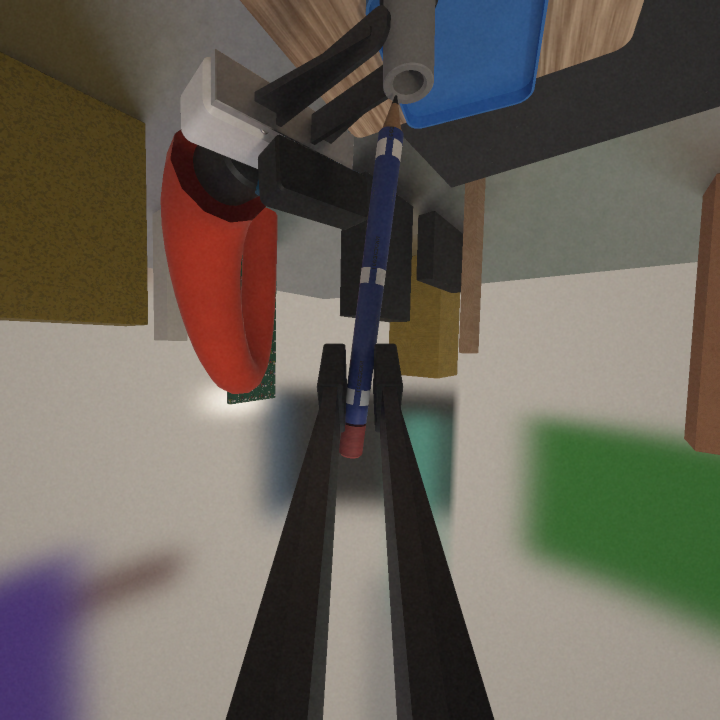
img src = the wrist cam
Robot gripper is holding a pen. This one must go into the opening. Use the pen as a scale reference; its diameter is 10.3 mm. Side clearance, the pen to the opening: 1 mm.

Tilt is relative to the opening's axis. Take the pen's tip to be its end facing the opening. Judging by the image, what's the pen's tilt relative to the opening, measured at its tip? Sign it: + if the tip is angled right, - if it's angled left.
7.1°

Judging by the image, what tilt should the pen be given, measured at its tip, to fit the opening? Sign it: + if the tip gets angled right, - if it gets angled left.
-7.1°

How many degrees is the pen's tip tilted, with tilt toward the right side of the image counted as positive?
7.1°

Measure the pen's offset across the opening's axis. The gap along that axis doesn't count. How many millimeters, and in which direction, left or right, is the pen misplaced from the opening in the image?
4.8 mm, left

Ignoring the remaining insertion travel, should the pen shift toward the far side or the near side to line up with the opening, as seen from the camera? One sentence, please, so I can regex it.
It should shift toward the near side.

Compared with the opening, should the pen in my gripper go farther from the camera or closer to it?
It should go closer to the camera.

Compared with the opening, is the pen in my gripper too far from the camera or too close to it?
It's too far from the camera.
